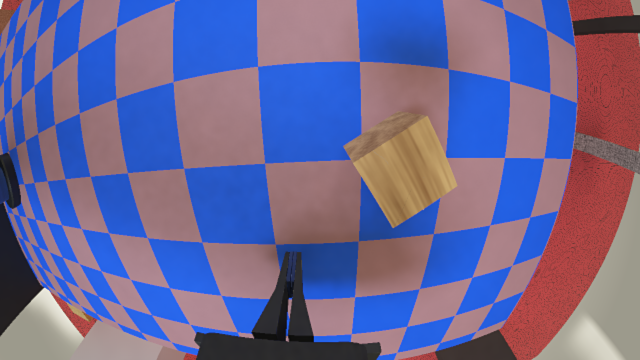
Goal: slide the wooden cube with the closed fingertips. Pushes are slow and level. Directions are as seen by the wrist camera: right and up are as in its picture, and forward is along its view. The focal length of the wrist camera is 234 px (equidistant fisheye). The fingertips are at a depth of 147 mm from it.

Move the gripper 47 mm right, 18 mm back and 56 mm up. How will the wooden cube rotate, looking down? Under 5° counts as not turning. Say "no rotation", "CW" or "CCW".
no rotation

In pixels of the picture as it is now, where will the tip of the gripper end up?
(374, 175)
